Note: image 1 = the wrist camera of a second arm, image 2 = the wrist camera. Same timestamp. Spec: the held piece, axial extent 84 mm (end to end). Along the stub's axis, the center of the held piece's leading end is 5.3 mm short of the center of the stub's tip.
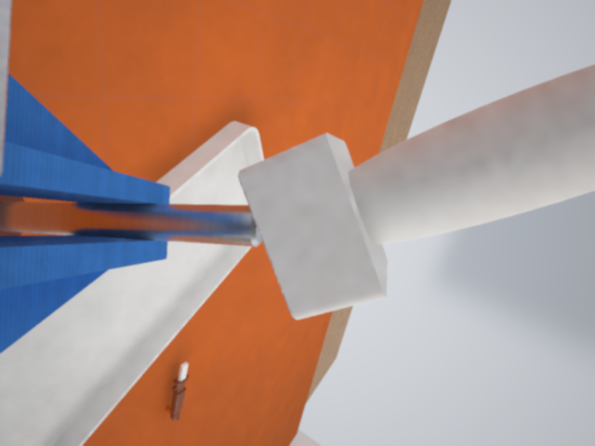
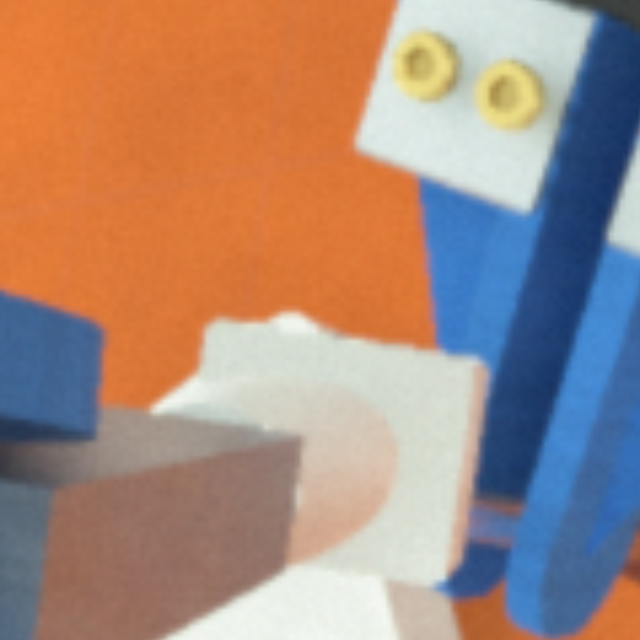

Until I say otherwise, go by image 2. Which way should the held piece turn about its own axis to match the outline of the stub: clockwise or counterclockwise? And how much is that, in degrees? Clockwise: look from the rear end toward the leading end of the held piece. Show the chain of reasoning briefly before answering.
Across its leading end, its midline runs from [337, 551] to [366, 340]
Matched to the stub, that would run from [311, 544] to [392, 348]
So it's rolled about 14° counterclockwise
Final answer: clockwise, 14 degrees

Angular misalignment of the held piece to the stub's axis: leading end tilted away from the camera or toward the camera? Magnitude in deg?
away, 20 degrees

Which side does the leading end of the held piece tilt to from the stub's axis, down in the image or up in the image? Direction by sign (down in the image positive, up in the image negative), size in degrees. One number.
-5
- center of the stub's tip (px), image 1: [260, 225]
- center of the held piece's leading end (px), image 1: [285, 234]
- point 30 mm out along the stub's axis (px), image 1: [498, 234]
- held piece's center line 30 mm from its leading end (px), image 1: [545, 144]
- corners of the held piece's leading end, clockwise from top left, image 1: [233, 171], [279, 168], [320, 278], [293, 324]
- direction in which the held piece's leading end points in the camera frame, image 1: [-0.90, 0.32, 0.30]
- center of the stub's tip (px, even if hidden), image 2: [381, 501]
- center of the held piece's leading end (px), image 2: [352, 446]
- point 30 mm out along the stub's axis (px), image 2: [148, 465]
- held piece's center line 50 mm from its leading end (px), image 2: [175, 497]
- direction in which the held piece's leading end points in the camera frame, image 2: [-0.05, -0.11, 0.99]
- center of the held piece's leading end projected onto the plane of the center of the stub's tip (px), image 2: [386, 453]
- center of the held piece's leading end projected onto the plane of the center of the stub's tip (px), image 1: [248, 232]

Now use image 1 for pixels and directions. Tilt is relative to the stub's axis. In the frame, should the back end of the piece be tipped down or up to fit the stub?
down

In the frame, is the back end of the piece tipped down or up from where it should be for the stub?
up
